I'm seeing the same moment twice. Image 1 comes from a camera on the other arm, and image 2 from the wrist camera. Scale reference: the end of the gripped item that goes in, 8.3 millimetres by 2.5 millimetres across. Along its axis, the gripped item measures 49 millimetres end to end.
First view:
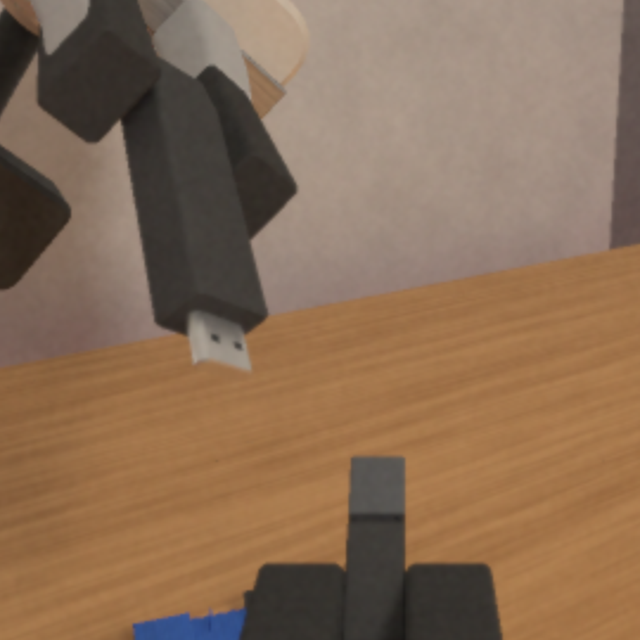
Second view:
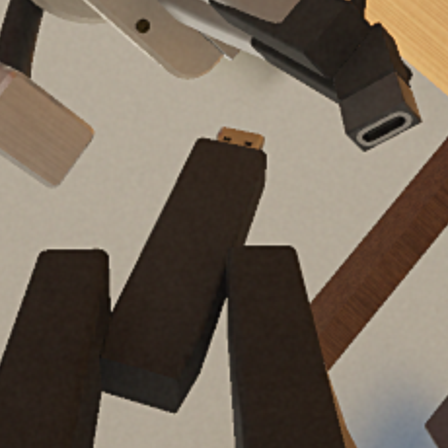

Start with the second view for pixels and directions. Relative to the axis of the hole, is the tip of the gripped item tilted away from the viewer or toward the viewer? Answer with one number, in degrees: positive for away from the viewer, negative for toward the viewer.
+11
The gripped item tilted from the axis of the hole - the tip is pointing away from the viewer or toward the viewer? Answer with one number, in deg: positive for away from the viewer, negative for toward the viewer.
+11
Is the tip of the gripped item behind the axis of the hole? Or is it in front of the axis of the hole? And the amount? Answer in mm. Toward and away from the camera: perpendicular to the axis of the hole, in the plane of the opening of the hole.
In front, 7.0 mm
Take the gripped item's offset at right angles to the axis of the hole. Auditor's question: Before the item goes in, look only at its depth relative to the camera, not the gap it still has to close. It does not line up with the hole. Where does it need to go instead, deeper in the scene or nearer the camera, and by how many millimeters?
Deeper in the scene, 7.0 mm
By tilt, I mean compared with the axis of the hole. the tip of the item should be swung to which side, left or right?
left
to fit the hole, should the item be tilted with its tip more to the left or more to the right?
left
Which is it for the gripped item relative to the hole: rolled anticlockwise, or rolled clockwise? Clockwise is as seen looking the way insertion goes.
Clockwise
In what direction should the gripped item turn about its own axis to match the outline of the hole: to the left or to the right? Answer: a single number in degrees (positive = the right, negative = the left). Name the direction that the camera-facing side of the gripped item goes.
-39
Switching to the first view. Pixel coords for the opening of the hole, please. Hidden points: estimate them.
(379, 481)
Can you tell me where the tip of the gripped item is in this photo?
(224, 371)
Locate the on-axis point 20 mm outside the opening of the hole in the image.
(382, 358)
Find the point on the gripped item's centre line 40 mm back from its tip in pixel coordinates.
(172, 126)
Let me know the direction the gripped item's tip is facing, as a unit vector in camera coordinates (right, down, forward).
[0.29, 0.77, -0.57]
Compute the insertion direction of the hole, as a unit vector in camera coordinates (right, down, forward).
[0.00, 0.68, -0.73]
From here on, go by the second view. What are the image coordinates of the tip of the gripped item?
(242, 135)
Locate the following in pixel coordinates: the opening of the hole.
(384, 129)
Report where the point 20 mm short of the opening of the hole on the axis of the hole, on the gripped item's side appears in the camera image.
(409, 221)
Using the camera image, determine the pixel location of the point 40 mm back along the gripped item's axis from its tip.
(163, 324)
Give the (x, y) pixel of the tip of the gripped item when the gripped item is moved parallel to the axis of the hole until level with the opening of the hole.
(241, 123)
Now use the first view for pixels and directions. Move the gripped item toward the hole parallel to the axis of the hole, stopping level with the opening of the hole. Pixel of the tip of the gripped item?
(221, 390)
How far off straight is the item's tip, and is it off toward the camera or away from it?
8°, away from the camera
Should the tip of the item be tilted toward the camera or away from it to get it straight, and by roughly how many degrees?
Toward the camera, 8°
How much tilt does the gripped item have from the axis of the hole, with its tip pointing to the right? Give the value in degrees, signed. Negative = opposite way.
+18
